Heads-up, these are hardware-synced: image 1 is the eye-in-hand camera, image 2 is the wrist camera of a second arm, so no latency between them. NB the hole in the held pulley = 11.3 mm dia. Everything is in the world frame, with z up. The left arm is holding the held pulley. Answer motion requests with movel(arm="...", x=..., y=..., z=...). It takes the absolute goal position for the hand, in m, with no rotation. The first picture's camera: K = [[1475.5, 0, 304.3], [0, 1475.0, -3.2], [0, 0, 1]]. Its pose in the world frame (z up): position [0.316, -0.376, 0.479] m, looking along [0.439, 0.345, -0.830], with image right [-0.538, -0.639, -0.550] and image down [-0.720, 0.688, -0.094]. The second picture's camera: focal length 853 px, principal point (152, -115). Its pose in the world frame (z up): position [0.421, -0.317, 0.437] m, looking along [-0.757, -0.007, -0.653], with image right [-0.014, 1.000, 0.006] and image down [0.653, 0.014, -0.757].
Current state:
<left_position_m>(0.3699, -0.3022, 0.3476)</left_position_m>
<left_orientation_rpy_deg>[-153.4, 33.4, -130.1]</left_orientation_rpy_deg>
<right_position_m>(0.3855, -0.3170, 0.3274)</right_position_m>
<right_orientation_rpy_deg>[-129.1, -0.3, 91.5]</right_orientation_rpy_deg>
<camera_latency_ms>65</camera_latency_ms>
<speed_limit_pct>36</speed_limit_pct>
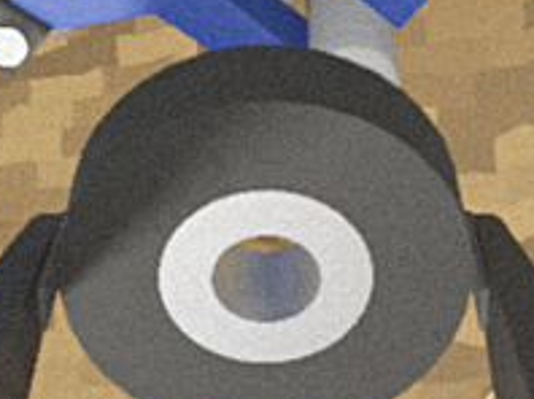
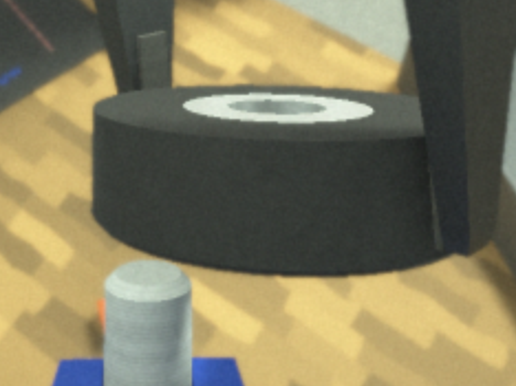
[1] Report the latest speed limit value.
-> 36%

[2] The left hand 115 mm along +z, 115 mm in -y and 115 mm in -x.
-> movel(arm="left", x=0.2549, y=-0.4172, z=0.4626)

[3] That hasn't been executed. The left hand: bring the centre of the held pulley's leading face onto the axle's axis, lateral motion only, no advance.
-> movel(arm="left", x=0.3698, y=-0.3168, z=0.3472)
